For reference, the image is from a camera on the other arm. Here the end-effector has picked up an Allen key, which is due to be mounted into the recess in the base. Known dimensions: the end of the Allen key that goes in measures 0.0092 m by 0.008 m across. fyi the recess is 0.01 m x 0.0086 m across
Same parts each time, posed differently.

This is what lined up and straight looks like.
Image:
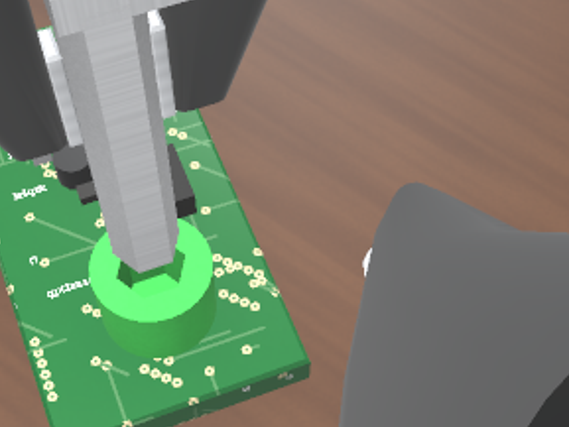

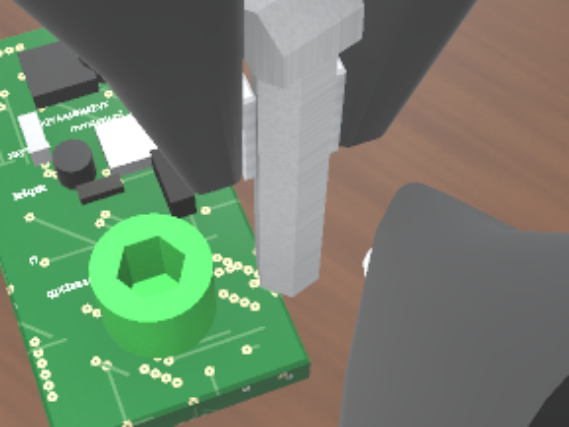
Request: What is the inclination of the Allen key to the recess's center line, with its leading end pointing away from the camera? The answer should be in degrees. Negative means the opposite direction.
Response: 0
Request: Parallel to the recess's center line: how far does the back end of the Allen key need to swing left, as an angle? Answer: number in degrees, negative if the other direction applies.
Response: 0
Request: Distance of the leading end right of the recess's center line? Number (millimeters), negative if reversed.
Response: 18.5
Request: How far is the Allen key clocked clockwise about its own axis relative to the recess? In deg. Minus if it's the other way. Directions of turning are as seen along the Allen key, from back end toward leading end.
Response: -18

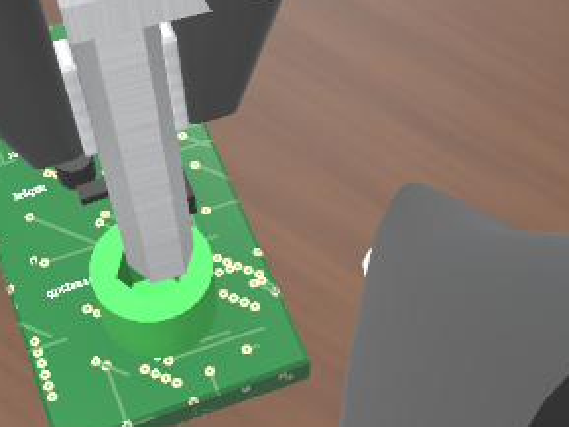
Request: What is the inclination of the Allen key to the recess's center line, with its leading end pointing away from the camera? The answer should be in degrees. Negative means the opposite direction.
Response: -2
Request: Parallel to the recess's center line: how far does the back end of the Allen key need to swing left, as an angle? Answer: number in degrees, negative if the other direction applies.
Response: -1
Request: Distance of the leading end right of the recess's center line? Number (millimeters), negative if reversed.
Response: 1.7
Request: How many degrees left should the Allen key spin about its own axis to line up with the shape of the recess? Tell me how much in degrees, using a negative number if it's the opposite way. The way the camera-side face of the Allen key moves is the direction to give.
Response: -4

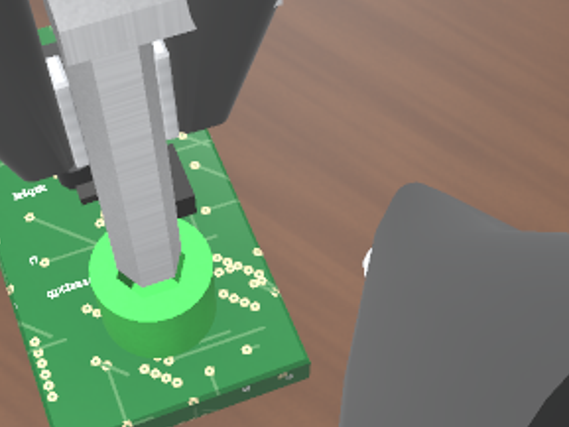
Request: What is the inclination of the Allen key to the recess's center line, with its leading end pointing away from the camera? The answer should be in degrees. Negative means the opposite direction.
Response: 0
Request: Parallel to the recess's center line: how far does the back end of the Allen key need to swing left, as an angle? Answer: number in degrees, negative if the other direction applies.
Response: 0
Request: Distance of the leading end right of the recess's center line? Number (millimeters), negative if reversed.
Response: 0.0
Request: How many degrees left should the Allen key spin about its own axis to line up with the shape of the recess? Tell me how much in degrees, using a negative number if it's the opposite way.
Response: 0

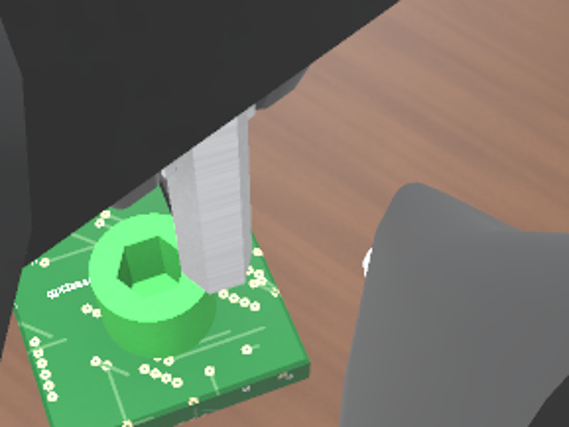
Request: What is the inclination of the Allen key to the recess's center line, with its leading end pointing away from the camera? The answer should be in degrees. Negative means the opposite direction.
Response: 0
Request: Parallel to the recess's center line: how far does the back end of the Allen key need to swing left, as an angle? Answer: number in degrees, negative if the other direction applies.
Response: 0
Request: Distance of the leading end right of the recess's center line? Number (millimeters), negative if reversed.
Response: 8.6
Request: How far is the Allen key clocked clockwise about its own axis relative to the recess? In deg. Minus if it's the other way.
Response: 2

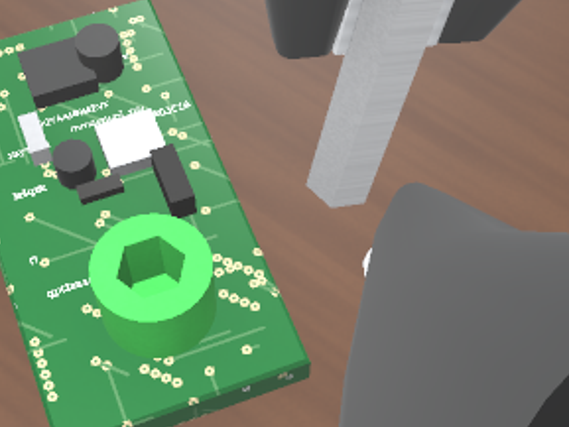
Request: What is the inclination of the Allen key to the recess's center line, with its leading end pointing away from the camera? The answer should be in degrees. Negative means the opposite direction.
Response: -2
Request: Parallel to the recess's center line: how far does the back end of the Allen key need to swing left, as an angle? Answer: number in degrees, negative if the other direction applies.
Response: 8
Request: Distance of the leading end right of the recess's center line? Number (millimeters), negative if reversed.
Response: 25.5
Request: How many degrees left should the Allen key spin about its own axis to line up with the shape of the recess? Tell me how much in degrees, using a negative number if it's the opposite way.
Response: -7

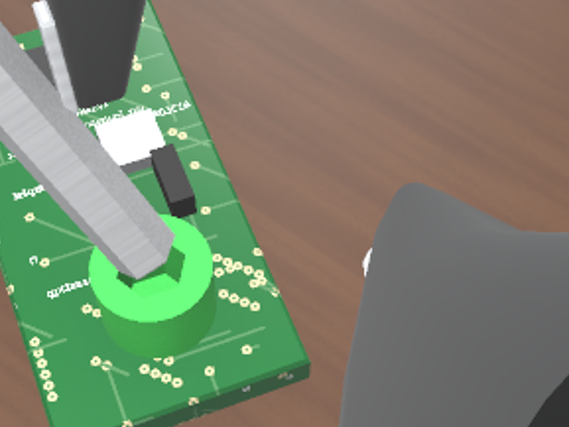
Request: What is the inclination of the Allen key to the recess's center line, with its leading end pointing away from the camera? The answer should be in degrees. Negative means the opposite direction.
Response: -23
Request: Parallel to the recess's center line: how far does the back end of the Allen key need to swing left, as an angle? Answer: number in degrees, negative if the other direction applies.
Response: -24
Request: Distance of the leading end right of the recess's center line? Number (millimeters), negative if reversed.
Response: 0.0
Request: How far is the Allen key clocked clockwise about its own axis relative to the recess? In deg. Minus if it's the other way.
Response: 0
